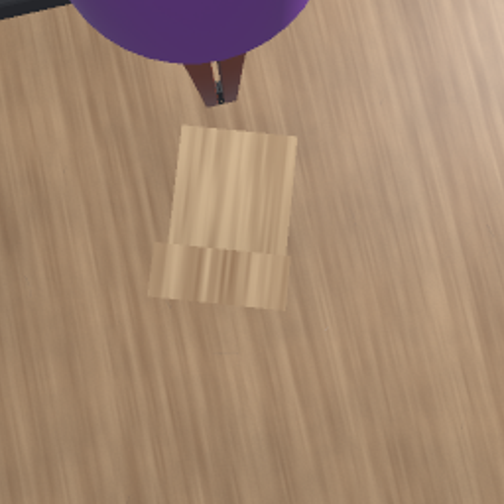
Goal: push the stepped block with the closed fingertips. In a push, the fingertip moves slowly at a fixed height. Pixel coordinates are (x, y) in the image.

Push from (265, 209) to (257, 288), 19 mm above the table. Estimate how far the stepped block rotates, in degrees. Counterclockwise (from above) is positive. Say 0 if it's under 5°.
-27
